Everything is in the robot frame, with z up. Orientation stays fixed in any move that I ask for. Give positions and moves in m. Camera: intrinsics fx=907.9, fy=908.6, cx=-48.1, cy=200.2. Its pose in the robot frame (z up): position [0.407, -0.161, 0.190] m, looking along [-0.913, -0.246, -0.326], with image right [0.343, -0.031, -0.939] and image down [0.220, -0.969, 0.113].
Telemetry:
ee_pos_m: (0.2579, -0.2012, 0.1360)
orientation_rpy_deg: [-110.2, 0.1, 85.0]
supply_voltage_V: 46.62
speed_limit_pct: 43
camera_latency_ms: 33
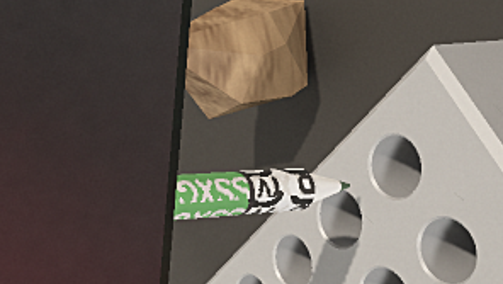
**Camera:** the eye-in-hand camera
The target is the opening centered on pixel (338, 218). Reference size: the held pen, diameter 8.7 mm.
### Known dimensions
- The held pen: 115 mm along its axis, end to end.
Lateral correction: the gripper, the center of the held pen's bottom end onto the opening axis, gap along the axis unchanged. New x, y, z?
(0.2512, -0.2106, 0.1360)

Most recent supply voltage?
46.62 V

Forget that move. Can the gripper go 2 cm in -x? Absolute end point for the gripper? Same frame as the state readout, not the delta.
(0.2379, -0.2012, 0.1360)
